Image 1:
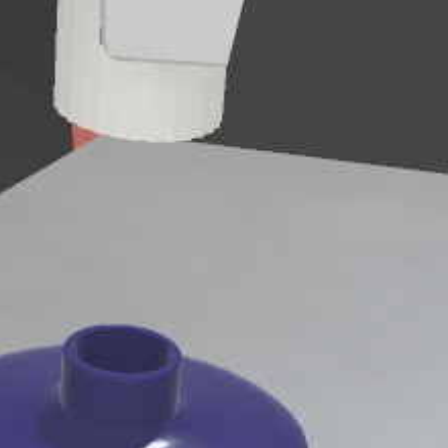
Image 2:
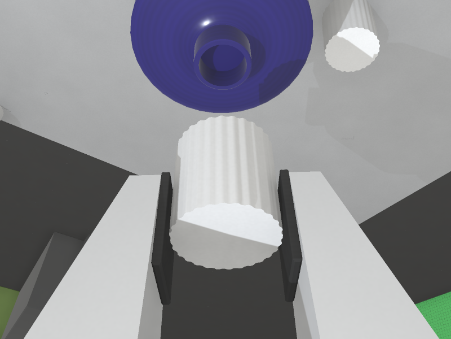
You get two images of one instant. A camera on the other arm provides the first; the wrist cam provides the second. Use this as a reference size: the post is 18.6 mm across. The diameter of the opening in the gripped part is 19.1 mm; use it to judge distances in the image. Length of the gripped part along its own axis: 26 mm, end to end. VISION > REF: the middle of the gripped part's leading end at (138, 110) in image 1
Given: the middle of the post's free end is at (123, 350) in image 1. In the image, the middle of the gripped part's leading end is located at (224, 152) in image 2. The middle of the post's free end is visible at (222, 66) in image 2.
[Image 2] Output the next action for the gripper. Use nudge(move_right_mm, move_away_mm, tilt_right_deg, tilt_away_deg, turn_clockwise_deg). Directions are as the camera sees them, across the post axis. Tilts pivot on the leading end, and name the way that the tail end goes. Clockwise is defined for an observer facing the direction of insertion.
nudge(0.1, -0.1, 0, 0, 0)

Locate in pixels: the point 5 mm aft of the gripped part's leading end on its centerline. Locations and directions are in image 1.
(140, 77)

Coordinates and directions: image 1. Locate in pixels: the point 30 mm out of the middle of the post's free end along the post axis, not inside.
(135, 172)

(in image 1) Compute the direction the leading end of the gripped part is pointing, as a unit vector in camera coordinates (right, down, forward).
[-0.17, 0.84, 0.52]

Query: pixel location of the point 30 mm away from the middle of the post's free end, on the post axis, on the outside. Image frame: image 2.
(224, 127)

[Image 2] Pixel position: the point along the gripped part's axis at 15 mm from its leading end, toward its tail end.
(225, 198)

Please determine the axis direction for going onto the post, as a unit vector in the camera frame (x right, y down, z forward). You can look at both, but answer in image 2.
[-0.02, -0.71, 0.70]

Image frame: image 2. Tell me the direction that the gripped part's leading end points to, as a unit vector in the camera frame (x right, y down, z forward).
[-0.02, -0.72, 0.70]

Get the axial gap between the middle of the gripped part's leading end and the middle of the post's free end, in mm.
40 mm

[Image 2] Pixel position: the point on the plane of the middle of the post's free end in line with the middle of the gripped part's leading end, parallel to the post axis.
(222, 66)

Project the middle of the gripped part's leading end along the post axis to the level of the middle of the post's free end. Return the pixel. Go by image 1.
(122, 349)
